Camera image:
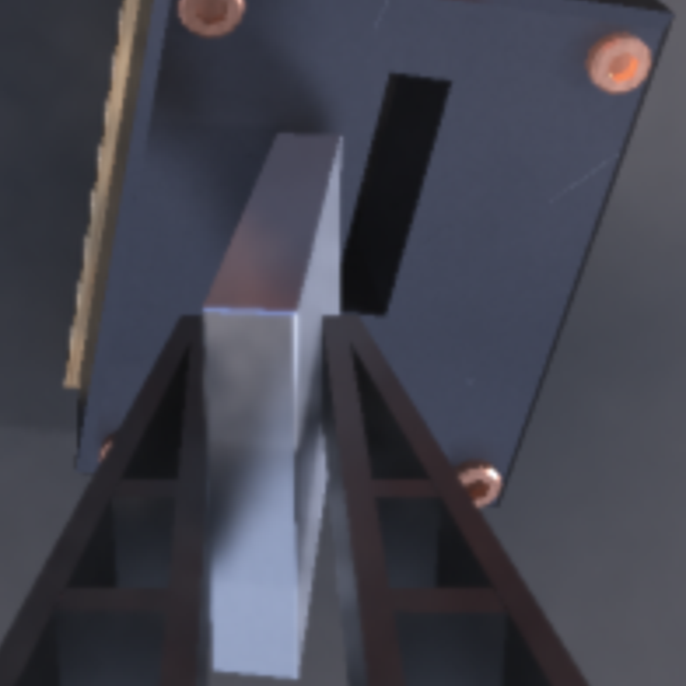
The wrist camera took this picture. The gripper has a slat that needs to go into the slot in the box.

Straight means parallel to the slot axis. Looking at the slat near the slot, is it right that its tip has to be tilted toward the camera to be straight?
Yes

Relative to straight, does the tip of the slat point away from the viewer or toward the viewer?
away

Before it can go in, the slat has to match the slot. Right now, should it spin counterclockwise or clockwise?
clockwise

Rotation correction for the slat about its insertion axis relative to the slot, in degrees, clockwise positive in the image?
+11.7

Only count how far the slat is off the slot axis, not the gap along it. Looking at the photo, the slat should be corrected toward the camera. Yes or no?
Yes

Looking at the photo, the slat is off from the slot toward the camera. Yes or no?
No

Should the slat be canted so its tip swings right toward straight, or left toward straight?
Left

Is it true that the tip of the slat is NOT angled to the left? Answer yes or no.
yes

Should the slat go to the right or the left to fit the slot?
It should go to the right.

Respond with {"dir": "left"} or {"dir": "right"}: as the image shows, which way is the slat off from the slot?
{"dir": "left"}

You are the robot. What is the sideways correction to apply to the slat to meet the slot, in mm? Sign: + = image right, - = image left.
+10.4 mm
